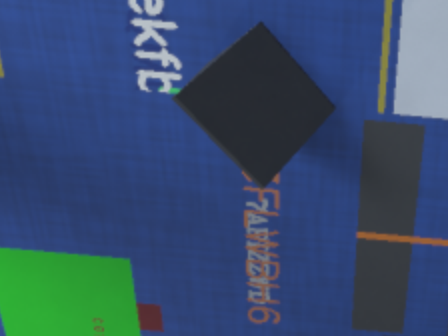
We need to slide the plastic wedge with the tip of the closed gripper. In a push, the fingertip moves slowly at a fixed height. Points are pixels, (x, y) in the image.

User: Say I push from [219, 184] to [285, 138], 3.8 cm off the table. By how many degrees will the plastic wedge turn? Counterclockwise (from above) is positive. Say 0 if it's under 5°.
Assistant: 44

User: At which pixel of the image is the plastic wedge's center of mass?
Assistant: [257, 103]

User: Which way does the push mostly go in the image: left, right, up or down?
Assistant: right
